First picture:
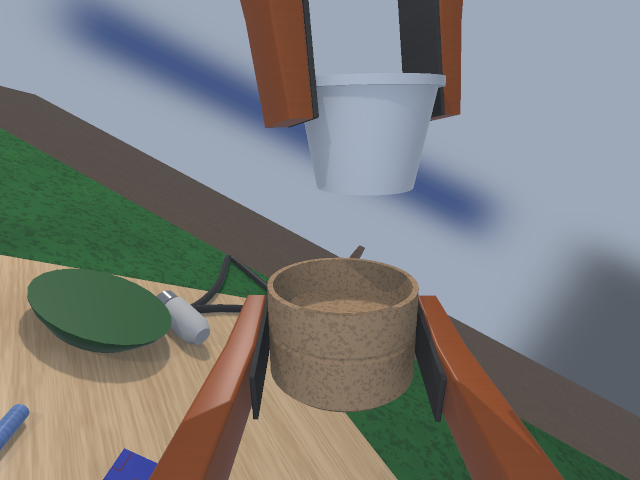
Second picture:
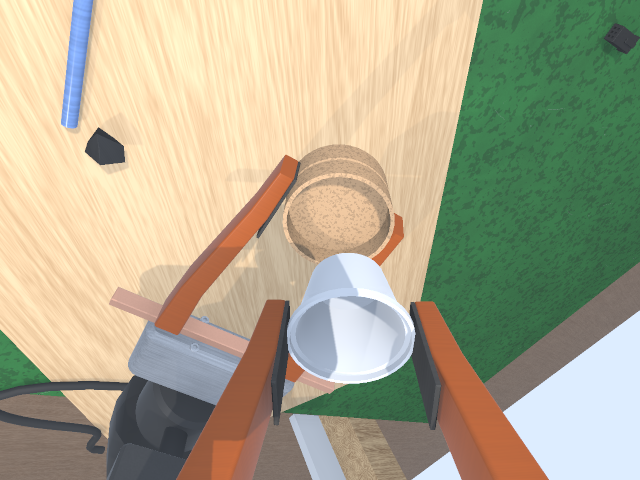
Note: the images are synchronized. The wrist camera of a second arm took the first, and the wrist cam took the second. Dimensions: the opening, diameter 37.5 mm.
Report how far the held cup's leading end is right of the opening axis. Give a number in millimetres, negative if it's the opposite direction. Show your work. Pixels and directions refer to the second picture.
Leading end at (347, 282), opening at (338, 223)
Gap along the axis ≈ 26.7 mm
Pushed straight in, it lands at (345, 236)
Its miss has a component of 6.8 px right
Scale that way ≈ 2.74 px/mm
Offset = 6.8 / 2.74 = 2.5 mm
Answer: +2.5
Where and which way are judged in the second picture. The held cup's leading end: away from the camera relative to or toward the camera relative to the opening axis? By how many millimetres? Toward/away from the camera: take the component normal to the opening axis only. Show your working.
The second picture: leading end at (347, 282), opening at (338, 223)
The first picture: leading end at (364, 186), opening at (341, 282)
Let g be the gap along the axis, d the offset away from the second picture's camera, and s the offset to the right in the second picture
s ≈ 2.5 mm
In the second picture it looks 18.8 mm out along the axis: 0.53 g + 0.85 d - 0.01 s = 18.8
In the first picture it looks 23.6 mm out along the axis: 0.93 g - 0.3 d + 0.23 s = 23.6
Solving: g = 26.6 mm, d = 5.6 mm
Answer: 5.6 mm away
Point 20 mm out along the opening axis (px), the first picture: (342, 210)
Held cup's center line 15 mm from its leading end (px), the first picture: (365, 123)
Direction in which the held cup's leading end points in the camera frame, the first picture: [0.01, 0.96, 0.28]
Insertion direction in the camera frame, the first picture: [0.01, 0.96, 0.28]
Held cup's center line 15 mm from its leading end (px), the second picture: (349, 315)
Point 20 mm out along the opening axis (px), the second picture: (338, 256)
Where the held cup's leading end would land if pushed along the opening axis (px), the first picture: (361, 286)
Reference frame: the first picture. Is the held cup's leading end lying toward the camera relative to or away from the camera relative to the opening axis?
Toward
